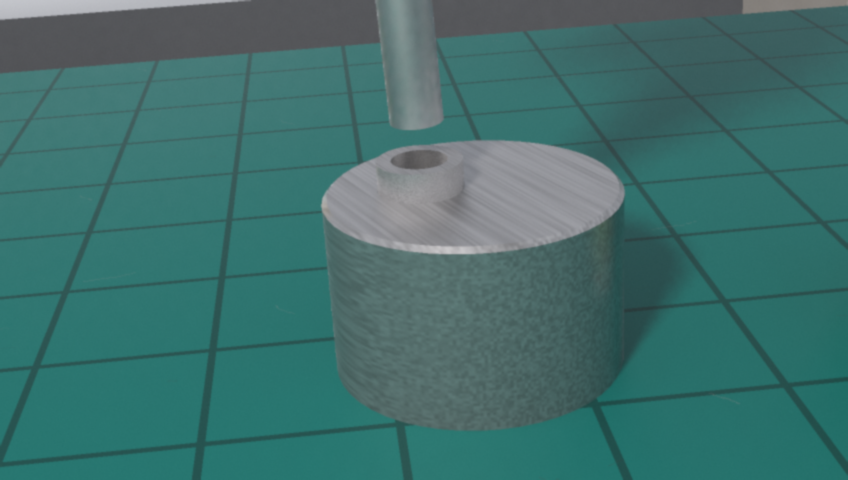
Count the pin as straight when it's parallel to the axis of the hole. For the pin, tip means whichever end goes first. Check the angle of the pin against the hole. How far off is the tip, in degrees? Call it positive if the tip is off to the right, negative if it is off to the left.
+2°
